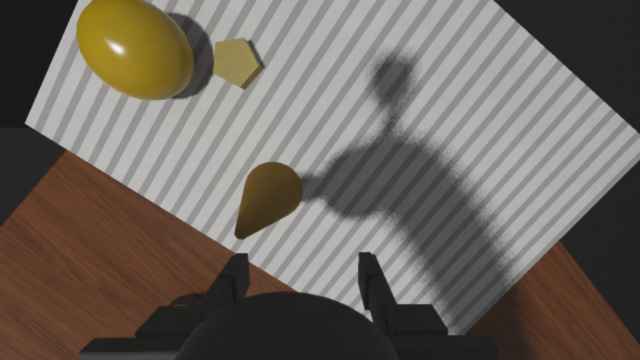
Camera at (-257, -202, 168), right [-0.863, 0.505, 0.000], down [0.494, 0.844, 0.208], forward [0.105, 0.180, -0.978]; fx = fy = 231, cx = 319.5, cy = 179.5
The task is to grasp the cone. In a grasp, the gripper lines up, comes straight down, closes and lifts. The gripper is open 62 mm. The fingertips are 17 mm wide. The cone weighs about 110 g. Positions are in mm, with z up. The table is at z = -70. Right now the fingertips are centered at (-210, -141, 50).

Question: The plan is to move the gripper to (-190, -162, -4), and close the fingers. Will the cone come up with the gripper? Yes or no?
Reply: Yes

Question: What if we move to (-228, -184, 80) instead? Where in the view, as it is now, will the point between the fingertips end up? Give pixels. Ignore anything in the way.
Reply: (280, 208)

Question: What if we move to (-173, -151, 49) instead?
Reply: (240, 283)

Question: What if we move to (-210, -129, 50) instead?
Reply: (314, 284)

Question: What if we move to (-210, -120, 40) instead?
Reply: (321, 285)

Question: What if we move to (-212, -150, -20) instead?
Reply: (305, 211)

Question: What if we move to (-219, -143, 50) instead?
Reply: (315, 257)

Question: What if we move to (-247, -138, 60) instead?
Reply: (367, 250)
